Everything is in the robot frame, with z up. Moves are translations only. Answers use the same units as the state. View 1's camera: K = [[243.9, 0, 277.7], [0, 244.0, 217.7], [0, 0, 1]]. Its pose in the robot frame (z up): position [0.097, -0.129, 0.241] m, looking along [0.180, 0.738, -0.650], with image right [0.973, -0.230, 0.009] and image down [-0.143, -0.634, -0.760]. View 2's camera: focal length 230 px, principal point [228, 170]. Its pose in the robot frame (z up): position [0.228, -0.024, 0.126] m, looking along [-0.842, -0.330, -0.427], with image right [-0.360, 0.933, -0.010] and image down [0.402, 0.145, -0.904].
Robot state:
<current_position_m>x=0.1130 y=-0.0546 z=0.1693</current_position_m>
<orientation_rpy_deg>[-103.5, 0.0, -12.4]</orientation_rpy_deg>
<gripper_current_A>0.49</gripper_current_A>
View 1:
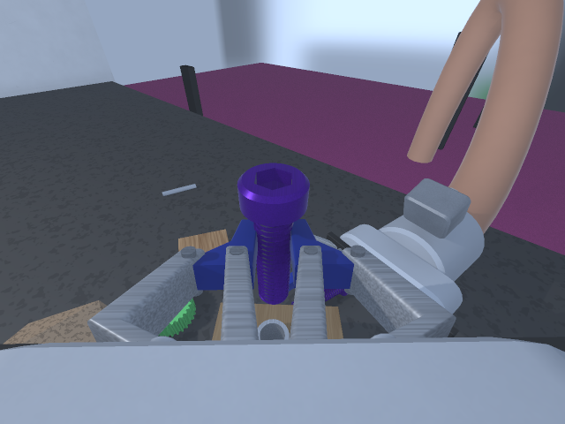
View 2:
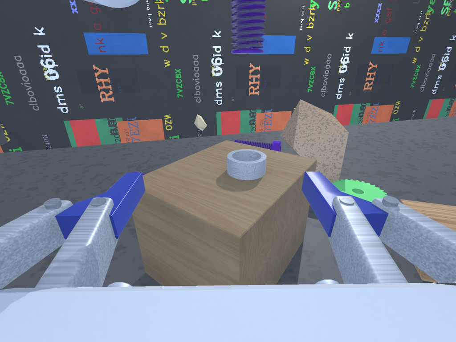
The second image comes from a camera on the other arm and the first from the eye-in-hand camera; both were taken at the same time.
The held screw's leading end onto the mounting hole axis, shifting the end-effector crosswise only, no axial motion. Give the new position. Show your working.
Now at x=0.1130 y=-0.0546 z=0.1693
Move by x=-0.0009 y=0.0006 z=0.0000
x: 0.1130 - 0.0009 = 0.1121
y: -0.0546 + 0.0006 = -0.0540
z: 0.1693 + 0.0000 = 0.1693
Final answer: x=0.1121 y=-0.0540 z=0.1693
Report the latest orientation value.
[-103.5, 0.0, -12.4]
